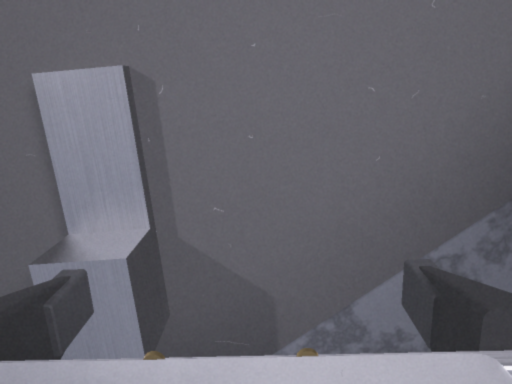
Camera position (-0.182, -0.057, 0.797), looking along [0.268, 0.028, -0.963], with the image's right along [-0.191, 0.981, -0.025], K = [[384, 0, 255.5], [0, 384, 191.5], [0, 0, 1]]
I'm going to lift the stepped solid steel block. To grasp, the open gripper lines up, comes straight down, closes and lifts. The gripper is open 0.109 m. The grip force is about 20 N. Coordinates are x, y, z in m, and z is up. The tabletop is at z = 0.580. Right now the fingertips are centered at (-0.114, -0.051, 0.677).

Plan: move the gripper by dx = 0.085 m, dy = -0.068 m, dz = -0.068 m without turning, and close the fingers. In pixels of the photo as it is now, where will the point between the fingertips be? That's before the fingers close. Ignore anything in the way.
(107, 335)

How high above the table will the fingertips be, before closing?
0.029 m

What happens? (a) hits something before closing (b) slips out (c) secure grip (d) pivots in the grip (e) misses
d
